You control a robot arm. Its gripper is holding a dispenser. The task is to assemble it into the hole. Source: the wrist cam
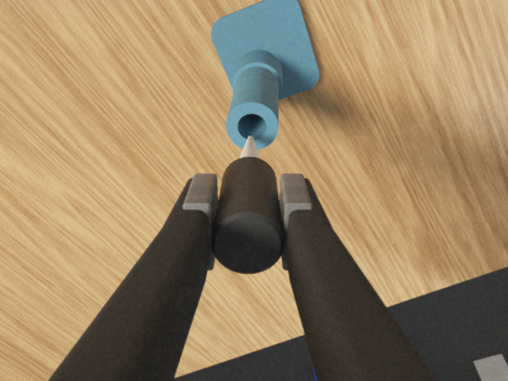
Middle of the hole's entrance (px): (252, 127)
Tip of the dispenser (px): (250, 138)
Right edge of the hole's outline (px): (266, 129)
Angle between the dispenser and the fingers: 0°
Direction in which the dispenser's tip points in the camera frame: [0.00, -0.42, 0.91]
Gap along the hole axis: 2 mm
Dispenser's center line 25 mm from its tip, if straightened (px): (246, 167)
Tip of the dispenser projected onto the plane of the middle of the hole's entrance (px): (250, 136)

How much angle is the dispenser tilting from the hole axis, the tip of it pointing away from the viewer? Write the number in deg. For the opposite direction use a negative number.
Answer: 10

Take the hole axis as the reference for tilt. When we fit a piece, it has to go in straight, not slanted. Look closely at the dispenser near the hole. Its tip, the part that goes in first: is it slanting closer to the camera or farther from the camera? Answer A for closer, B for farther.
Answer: B

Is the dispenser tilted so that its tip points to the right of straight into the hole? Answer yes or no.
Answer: no

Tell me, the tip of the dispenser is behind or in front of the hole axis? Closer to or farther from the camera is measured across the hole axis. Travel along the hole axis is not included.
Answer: Behind
